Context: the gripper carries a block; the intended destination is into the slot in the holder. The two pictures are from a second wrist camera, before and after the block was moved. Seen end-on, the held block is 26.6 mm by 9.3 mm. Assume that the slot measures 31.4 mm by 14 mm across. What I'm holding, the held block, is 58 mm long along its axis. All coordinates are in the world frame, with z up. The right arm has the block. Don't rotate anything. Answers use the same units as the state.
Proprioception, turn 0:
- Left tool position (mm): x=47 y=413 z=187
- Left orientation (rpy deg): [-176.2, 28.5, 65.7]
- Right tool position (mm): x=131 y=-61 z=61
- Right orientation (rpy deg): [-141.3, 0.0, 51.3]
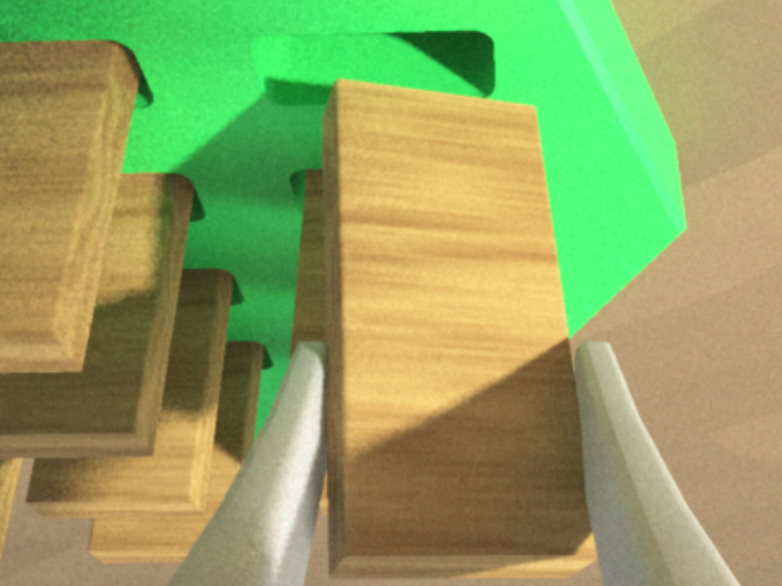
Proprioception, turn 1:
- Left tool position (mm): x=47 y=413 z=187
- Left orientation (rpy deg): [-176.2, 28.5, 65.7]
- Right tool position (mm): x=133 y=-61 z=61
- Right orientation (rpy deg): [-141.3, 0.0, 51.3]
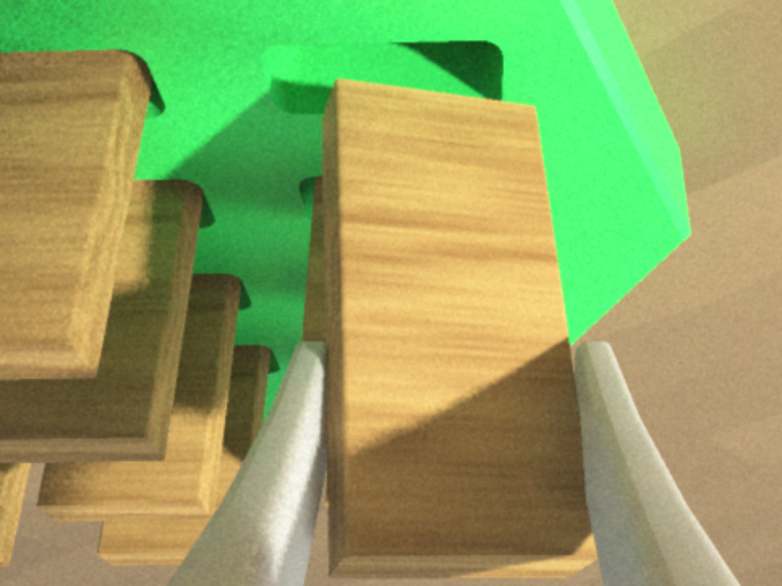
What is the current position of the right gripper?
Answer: x=133 y=-61 z=61

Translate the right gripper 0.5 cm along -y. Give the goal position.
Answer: x=133 y=-66 z=61

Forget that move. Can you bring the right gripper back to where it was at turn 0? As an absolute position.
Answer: x=131 y=-61 z=61
